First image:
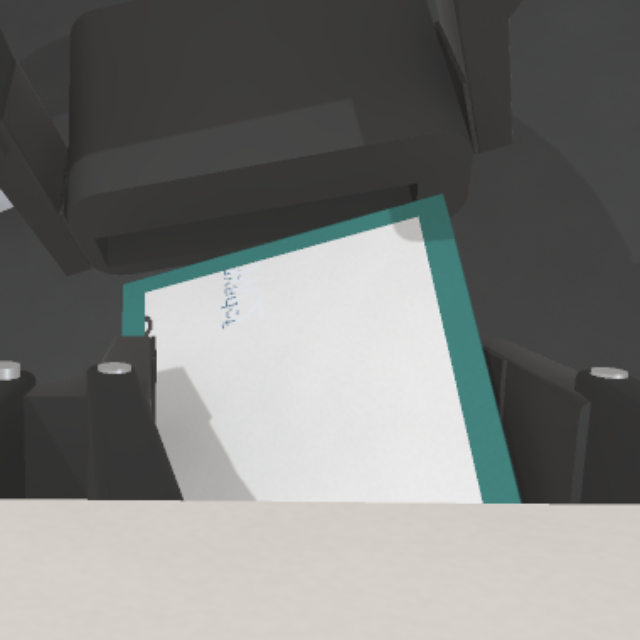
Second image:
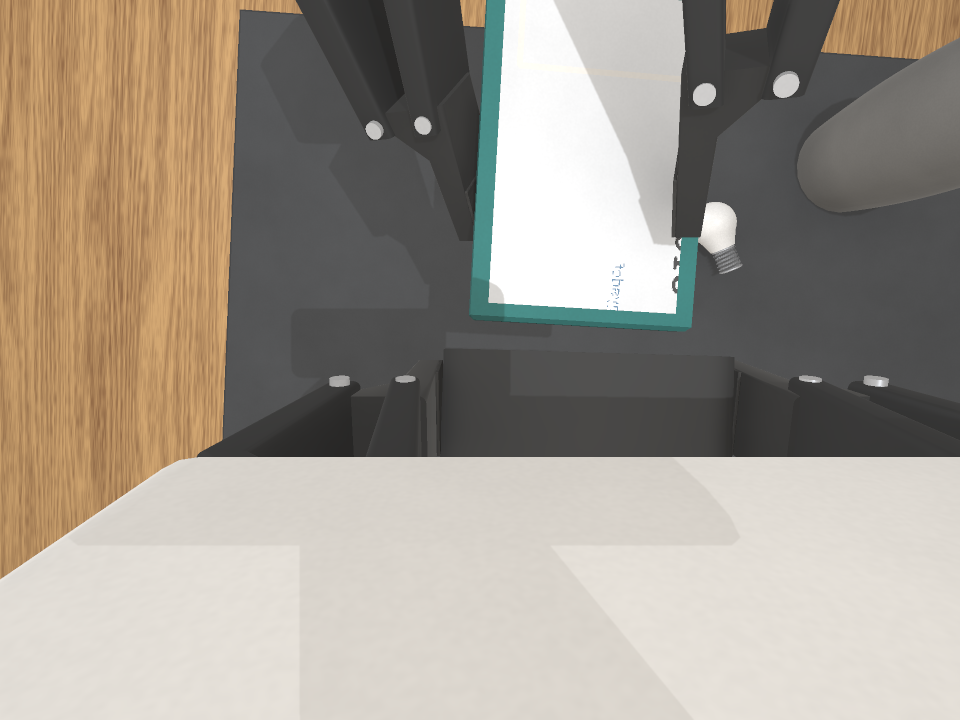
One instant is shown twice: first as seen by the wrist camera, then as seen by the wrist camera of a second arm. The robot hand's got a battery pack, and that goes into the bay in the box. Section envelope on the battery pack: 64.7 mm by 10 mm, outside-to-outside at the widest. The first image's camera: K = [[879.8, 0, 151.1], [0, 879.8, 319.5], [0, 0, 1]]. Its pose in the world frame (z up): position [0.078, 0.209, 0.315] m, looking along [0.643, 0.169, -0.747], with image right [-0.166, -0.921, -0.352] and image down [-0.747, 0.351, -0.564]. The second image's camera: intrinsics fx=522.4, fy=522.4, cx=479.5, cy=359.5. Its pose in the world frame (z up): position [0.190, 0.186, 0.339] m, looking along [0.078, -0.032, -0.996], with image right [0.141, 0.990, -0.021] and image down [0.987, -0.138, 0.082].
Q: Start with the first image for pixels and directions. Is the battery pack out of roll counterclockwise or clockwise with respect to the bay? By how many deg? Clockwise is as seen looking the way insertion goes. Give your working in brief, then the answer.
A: Across its leading end, its midline runs from (139, 291) to (439, 207)
Matched to the bay, that would run from (128, 272) to (441, 229)
So it's rolled about 12° counterclockwise
Final answer: counterclockwise, 12°

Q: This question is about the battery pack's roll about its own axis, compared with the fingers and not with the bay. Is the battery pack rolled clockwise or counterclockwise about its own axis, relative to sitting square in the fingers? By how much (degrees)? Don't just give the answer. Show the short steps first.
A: Across its leading end, its midline runs from (139, 291) to (439, 207)
Square in the fingers, that would run from (124, 250) to (435, 253)
So it's rolled about 26° counterclockwise
Final answer: counterclockwise, 26°

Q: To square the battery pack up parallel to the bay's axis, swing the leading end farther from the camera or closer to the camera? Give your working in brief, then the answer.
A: If it were straight, the battery pack would be seen about 54° from end-on
It's seen about 51° from end-on
Its tail end leans 54 - 51 = 3° closer to the camera, so its leading end points farther from the camera
Final answer: closer

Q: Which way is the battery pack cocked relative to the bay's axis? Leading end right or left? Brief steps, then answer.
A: Leading end at (280, 251)
50 mm back along its center line: (303, 484)
If it were straight, that would be at (314, 490)
The difference has a component of 10.2 px left
At about 6.03 px/mm, that's 10.2 / 6.03 = 1.7 mm
Its tail end leans asin(1.7 / 50) = 2° that way, so its leading end points right
Final answer: right

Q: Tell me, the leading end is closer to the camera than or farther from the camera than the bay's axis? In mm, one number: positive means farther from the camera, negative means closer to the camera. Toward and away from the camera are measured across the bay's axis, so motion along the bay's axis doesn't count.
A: -2.0

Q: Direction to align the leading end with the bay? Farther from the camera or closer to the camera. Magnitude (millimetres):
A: farther, 2.0 mm

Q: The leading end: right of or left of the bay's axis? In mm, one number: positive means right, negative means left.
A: 4.4
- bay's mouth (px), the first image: (254, 227)
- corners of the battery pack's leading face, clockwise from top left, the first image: (132, 281), (435, 195), (442, 219), (147, 300)
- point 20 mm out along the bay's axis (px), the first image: (264, 309)
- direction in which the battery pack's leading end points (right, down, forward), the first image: [0.01, -0.82, 0.57]
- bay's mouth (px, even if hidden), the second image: (591, 354)
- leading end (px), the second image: (577, 325)
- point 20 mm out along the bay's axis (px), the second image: (593, 288)
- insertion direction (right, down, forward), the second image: [-0.03, 1.00, -0.01]
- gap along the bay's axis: 8.4 mm
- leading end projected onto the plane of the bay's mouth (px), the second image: (576, 354)
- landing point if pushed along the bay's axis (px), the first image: (275, 218)

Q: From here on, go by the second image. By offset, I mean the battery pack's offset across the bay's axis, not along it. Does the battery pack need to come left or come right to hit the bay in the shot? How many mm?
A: Right, 4.4 mm

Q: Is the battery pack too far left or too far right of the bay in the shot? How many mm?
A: Left, 4.4 mm
